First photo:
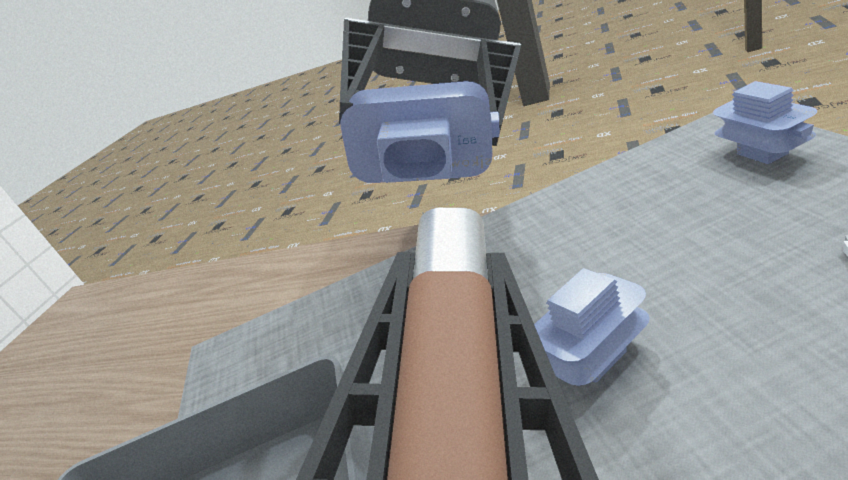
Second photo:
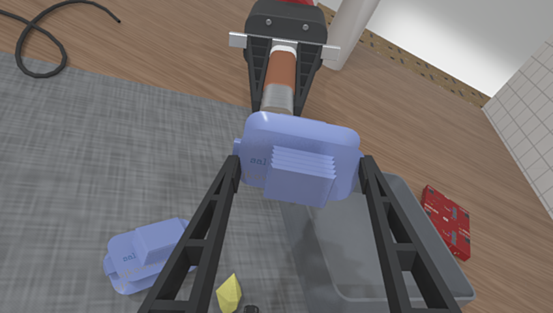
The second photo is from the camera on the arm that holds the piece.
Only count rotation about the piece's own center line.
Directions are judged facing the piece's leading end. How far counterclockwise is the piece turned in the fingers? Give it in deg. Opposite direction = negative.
+13
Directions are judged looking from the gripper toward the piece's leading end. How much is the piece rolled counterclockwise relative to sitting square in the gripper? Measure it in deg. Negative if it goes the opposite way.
-13
